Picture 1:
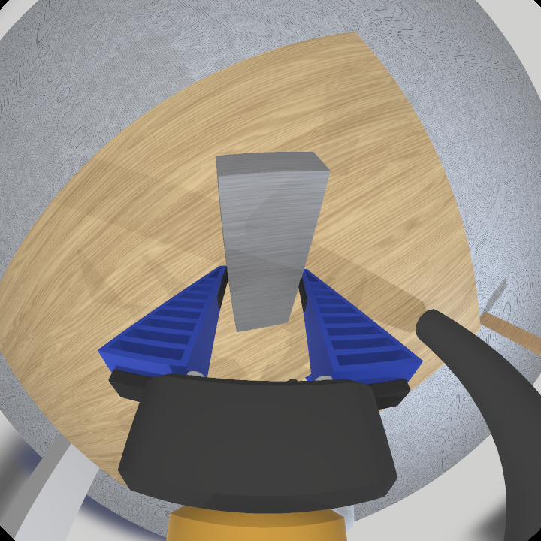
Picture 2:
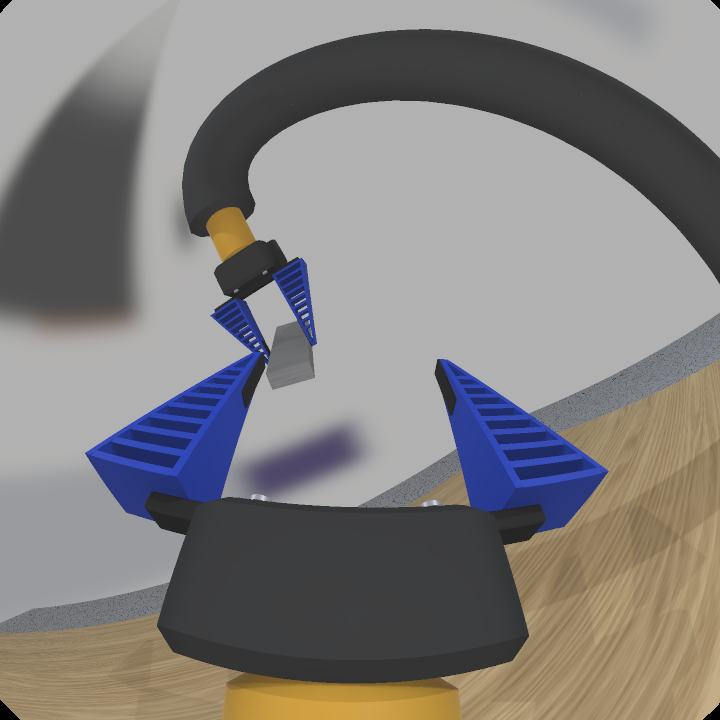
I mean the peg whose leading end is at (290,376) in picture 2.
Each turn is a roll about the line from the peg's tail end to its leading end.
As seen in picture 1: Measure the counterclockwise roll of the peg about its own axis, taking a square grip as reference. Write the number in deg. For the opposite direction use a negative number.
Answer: 14
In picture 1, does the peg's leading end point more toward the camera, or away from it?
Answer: Away
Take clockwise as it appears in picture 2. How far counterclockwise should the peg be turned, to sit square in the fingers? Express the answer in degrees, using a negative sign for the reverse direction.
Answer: 14
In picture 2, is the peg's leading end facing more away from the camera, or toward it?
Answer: Toward
